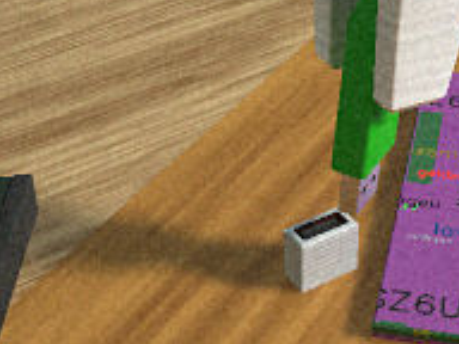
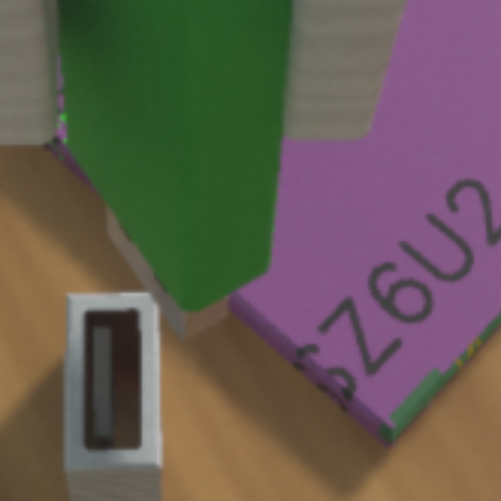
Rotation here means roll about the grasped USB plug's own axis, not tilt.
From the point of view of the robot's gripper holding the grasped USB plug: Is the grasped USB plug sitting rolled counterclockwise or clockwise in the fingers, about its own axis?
counterclockwise
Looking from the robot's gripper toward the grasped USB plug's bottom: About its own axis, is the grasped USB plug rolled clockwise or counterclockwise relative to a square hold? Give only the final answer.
counterclockwise
